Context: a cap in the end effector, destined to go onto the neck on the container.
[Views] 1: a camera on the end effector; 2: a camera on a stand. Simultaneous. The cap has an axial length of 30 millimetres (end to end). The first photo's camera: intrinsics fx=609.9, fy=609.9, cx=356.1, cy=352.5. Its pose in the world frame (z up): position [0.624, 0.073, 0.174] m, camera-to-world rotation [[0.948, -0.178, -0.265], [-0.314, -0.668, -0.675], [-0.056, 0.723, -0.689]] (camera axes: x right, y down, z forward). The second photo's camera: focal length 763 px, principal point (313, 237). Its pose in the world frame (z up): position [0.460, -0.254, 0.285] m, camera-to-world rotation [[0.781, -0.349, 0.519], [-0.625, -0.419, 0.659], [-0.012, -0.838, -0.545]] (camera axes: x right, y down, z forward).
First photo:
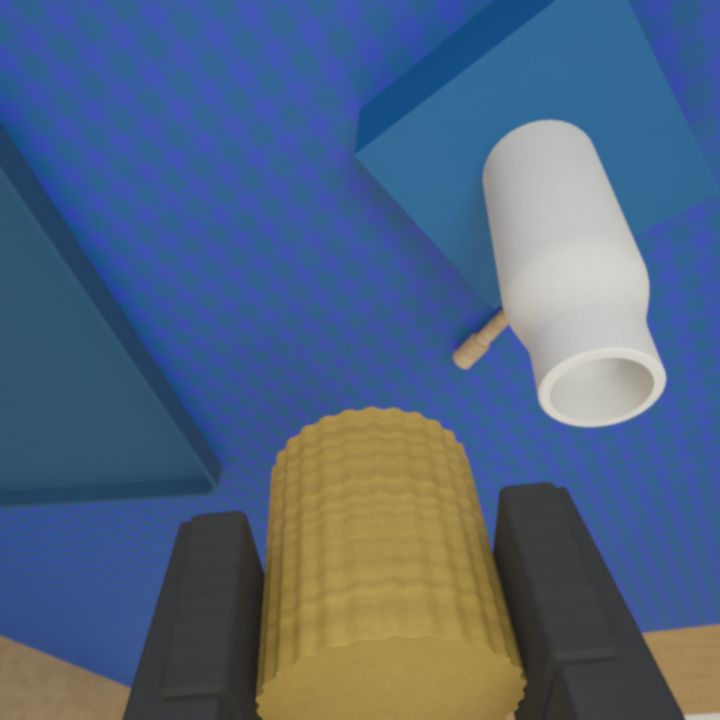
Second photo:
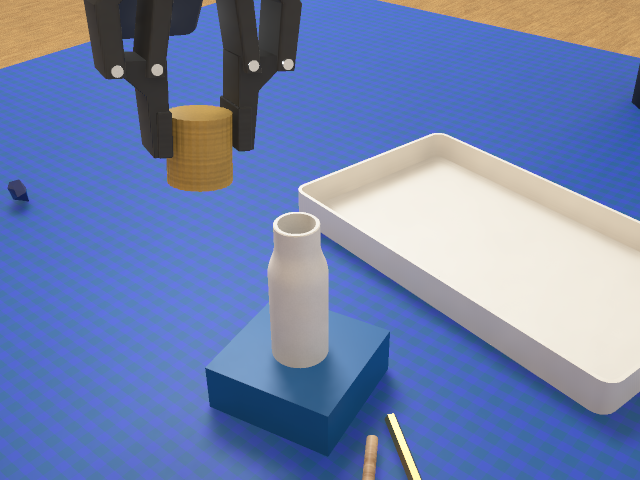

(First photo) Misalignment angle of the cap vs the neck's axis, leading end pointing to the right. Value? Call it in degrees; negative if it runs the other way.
-8
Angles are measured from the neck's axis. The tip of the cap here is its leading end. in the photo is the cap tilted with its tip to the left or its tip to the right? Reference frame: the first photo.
left
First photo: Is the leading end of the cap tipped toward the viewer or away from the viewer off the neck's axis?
Away
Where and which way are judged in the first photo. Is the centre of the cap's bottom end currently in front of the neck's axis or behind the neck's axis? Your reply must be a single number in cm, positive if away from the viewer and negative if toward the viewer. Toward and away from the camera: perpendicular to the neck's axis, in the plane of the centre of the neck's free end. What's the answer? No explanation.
-1.80
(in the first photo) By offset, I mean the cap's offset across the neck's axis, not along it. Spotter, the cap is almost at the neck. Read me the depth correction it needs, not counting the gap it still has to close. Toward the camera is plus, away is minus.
-18.0 mm
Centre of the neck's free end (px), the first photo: (601, 391)
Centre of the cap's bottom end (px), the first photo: (370, 479)
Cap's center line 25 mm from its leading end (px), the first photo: (387, 657)
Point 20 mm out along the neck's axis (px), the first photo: (629, 490)
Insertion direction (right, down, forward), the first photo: [0.06, -0.72, 0.69]
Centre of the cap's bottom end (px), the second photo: (200, 180)
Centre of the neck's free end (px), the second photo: (296, 223)
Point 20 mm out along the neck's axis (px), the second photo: (295, 184)
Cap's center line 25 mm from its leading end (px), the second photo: (199, 123)
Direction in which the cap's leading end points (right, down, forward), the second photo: [-0.04, 0.92, 0.39]
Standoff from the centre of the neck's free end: 2.57 cm
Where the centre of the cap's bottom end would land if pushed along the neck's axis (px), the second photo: (205, 231)
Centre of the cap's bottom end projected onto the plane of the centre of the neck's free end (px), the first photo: (376, 348)
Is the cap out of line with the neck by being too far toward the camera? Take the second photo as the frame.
Yes
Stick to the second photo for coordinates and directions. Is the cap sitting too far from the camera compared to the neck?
No
